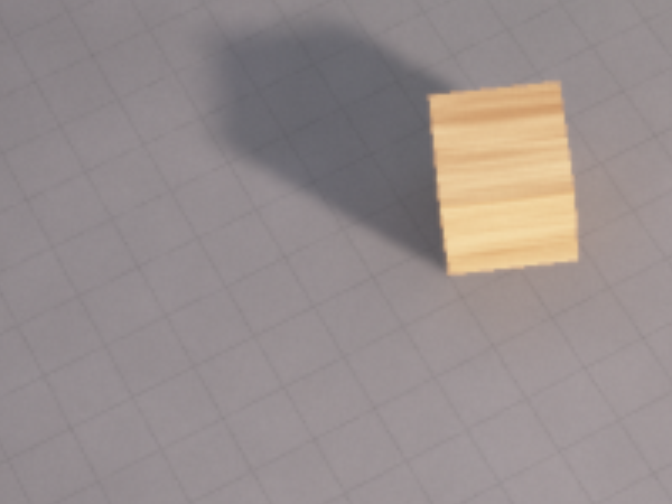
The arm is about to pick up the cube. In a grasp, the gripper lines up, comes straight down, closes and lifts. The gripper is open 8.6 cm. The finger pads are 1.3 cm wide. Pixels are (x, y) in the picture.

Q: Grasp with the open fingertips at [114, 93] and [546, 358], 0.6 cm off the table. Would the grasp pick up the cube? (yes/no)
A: no
